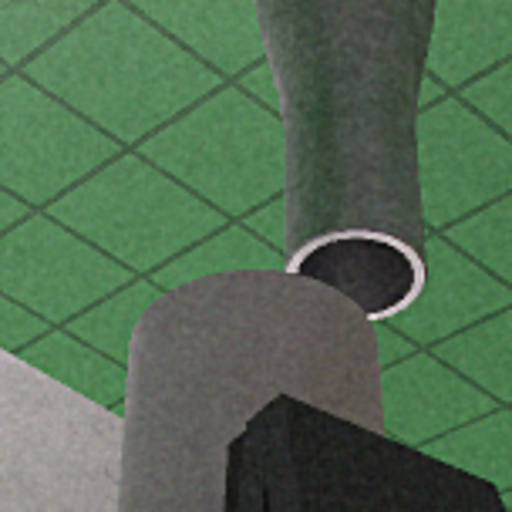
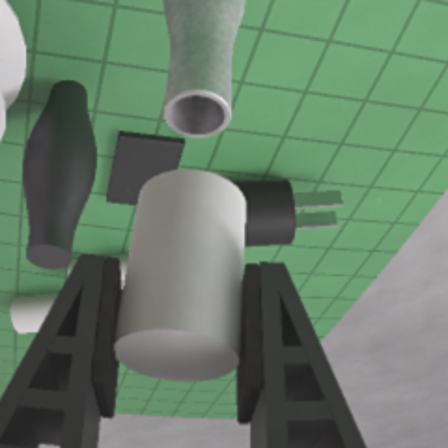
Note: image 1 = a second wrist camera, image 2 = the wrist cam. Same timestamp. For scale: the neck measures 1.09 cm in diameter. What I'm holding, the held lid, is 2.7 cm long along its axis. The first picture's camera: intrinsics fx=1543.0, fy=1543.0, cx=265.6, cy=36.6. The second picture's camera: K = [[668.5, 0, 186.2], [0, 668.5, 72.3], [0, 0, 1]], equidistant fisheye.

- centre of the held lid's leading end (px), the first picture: (254, 350)
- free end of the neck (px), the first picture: (355, 277)
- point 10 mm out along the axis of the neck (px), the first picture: (359, 385)
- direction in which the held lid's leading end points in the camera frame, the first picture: [-0.01, -0.63, 0.78]
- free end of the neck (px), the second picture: (197, 115)
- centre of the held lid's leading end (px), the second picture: (192, 203)
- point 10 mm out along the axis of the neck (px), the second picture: (194, 162)
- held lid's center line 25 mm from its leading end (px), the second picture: (177, 344)
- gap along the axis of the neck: 10.9 mm
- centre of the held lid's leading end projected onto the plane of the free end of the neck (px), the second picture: (195, 152)
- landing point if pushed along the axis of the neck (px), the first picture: (257, 232)
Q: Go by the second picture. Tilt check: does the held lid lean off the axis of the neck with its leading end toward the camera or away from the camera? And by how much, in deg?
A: 0 degrees
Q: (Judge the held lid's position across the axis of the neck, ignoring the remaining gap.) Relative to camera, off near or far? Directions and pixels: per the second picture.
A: Far
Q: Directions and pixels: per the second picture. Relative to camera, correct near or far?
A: Near
